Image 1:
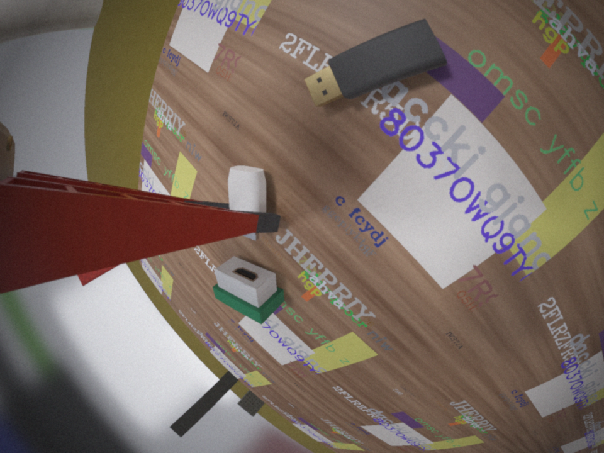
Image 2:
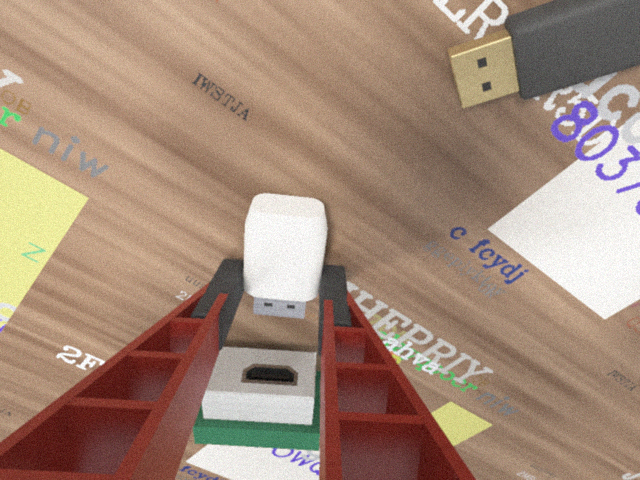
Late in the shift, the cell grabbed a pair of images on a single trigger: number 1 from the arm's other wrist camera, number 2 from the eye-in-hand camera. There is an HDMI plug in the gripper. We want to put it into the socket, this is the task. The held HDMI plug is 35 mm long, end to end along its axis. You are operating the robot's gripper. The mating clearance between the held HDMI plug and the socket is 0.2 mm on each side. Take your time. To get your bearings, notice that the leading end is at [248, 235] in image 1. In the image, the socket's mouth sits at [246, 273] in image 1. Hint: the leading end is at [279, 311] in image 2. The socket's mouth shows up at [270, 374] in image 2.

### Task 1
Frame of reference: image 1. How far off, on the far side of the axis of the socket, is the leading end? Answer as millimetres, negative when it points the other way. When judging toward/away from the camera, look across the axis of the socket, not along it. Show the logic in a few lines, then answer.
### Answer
Image 1: leading end at [248, 235], socket at [246, 273]
Image 2: leading end at [279, 311], socket at [270, 374]
Let g be the gap along the axis, d the offset away from image 1's camera, and s the offset to the right in image 1
s ≈ 4.3 mm
In image 1 it looks 19.6 mm out along the axis: 0.8 g + 0.6 d - 0.01 s = 19.6
In image 2 it looks 2.3 mm across the axis (right is positive): -0.66 d + 0.75 s = 2.3
Solving: g = 23.5 mm, d = 1.4 mm
Answer: 1.4

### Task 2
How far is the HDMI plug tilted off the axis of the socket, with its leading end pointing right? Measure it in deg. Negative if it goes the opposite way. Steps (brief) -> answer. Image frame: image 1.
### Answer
Leading end at [248, 235]
30 mm back along its center line: [246, 179]
If it were straight, that would be at [242, 180]
The difference has a component of 3.7 px right
At about 2.08 px/mm, that's 3.7 / 2.08 = 1.8 mm
Its back end leans asin(1.8 / 30) = 3° that way, so its leading end points left
Answer: -3

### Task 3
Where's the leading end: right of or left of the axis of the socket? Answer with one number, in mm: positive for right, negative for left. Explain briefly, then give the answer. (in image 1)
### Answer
Leading end at [248, 235], socket at [246, 273]
Gap along the axis ≈ 23.5 mm
Pushed straight in, it lands at [253, 271]
Its miss has a component of 7.4 px right
Scale that way ≈ 1.74 px/mm
Offset = 7.4 / 1.74 = 4.3 mm
Answer: 4.3

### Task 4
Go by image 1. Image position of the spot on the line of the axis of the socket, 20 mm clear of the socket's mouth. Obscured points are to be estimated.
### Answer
[241, 243]

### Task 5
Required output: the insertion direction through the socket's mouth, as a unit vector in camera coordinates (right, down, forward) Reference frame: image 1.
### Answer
[0.00, 0.90, 0.45]

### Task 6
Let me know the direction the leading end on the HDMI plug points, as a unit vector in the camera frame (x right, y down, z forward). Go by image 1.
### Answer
[-0.05, 0.90, 0.43]

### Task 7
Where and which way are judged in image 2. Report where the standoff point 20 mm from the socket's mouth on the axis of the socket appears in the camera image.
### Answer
[270, 330]

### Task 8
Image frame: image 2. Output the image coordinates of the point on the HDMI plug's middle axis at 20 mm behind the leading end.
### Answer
[284, 255]

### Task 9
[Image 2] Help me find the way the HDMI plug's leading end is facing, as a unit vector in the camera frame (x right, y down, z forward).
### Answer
[-0.11, 0.79, 0.60]

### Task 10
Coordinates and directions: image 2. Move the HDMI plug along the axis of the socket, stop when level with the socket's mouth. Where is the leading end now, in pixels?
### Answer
[278, 363]
